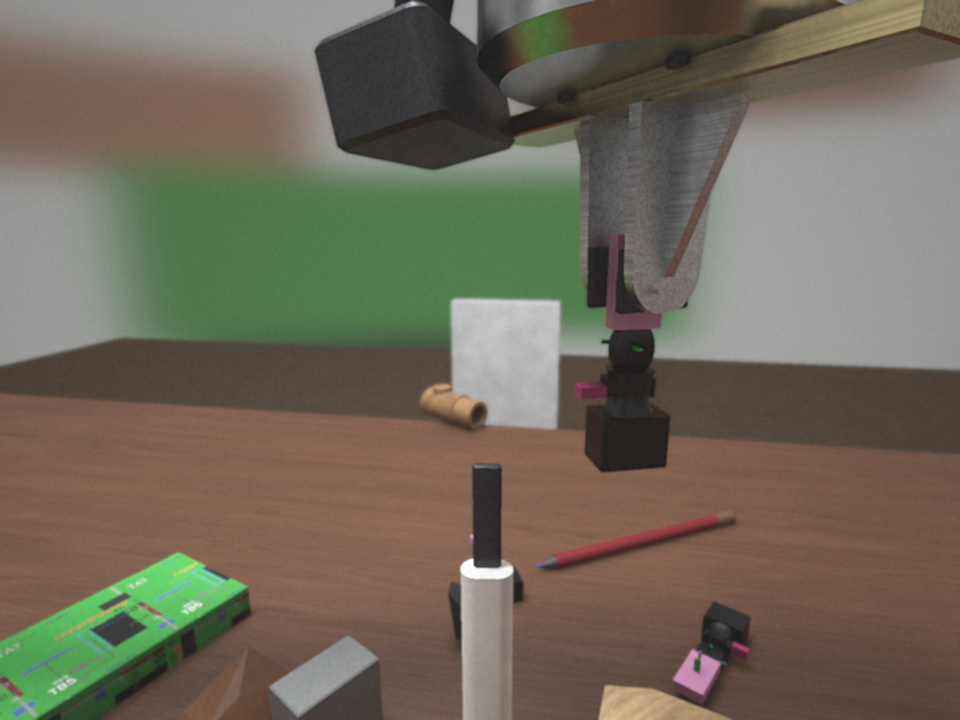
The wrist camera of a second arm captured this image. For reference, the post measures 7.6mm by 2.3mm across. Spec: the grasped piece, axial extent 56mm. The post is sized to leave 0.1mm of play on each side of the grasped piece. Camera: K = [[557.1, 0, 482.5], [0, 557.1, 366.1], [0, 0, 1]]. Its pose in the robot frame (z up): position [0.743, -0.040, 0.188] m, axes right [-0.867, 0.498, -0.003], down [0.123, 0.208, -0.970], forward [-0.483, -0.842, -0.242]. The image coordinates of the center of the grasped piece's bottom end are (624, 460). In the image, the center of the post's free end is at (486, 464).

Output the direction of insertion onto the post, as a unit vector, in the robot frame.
[0.00, 0.00, -1.00]

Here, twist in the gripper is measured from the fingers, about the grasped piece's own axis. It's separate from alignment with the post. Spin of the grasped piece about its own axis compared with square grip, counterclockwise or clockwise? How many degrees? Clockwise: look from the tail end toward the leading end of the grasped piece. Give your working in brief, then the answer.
Across its leading end, its midline runs from (591, 463) to (656, 458)
Square in the fingers, that would run from (597, 467) to (649, 454)
So it's rolled about 18° clockwise
Answer: clockwise, 18 deg

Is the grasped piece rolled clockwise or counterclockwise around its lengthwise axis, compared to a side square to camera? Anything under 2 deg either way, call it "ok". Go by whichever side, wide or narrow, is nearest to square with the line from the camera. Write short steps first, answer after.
Across its leading end, its midline runs from (591, 463) to (656, 458)
Square to the camera, that would run from (589, 457) to (660, 464)
So it's rolled about 25° counterclockwise
Answer: counterclockwise

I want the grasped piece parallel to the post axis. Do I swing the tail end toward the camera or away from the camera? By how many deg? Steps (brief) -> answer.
Leading end at (624, 460)
30 mm back along its center line: (631, 345)
If it were straight, that would be at (631, 345)
The difference has a component of 0.1 px toward the camera
At about 0.97 px/mm, that's 0.1 / 0.97 = 0.1 mm
Its tail end leans asin(0.1 / 30) = 0° that way
Answer: 0 deg

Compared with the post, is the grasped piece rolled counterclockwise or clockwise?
counterclockwise

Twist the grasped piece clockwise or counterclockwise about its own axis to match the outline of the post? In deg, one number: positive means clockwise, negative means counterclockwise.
12

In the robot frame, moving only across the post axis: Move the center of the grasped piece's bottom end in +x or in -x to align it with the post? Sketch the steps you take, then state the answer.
Move right ≈ -34.6 mm, along [-0.79, 0.61, 0.00]
Move away from the camera ≈ -5.1 mm, along [-0.61, -0.79, 0.00]
x: -34.6 × -0.79 + -5.1 × -0.61 = 30.4 mm
Answer: +x

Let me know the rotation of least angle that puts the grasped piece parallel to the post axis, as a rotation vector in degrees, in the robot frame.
[0, 0, 0]

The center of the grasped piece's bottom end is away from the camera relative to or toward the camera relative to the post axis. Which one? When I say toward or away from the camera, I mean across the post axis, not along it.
away

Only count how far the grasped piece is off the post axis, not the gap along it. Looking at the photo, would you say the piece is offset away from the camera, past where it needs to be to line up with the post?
Yes

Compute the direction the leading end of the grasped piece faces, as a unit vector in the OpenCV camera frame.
[0.00, 0.97, 0.25]

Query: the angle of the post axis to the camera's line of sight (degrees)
66 deg

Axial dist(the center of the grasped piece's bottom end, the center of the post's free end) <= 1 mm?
yes

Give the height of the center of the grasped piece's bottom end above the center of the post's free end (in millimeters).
0.7 mm

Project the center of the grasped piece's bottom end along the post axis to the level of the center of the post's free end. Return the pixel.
(624, 463)
